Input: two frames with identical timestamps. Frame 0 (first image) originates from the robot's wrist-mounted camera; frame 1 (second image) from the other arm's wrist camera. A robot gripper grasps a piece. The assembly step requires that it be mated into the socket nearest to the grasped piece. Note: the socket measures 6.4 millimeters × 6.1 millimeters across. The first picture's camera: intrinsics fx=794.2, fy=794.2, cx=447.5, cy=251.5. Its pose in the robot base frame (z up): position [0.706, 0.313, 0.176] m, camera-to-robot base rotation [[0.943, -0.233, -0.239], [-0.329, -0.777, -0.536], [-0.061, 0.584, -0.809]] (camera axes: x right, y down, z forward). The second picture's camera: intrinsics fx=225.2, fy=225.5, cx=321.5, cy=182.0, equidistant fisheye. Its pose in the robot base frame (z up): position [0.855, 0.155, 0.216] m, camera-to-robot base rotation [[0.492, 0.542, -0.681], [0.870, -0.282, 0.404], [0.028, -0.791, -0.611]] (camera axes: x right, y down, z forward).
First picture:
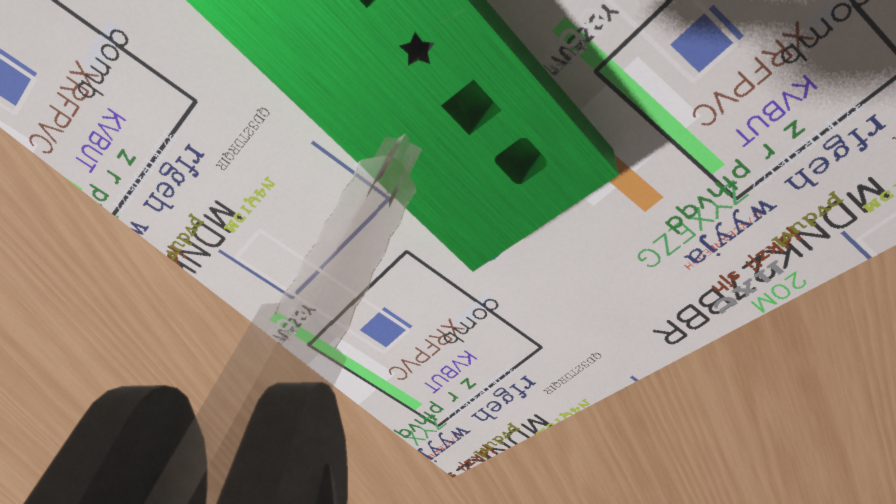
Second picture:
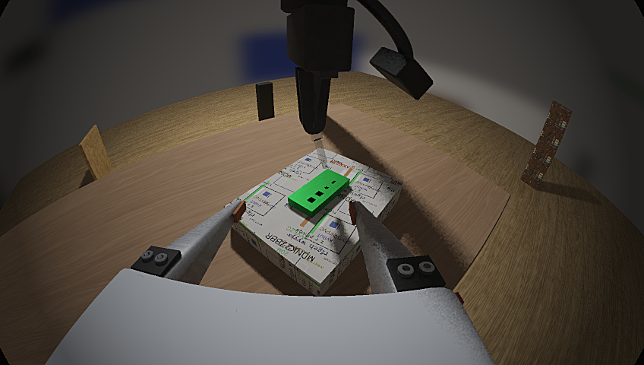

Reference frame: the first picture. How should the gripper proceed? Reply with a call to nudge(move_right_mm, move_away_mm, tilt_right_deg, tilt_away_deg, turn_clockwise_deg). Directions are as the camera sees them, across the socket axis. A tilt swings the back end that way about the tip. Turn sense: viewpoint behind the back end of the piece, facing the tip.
nudge(-1.3, -2.8, 11, -17, -18)
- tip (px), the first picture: (403, 146)
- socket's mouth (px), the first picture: (417, 50)
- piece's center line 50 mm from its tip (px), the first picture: (242, 448)
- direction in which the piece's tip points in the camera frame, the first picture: [0.31, -0.73, 0.61]
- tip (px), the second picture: (325, 168)
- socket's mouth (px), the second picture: (326, 187)
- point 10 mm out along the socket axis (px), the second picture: (326, 181)
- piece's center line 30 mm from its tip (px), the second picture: (318, 143)
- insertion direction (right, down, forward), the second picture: [-0.03, 0.79, 0.61]
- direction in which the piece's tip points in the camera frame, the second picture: [0.24, 0.88, 0.41]
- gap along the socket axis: 29 mm
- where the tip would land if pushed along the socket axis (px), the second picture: (324, 188)
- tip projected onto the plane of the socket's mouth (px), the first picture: (421, 67)

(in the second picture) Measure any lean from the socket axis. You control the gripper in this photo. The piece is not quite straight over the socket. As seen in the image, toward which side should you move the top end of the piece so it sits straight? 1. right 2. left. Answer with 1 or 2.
1
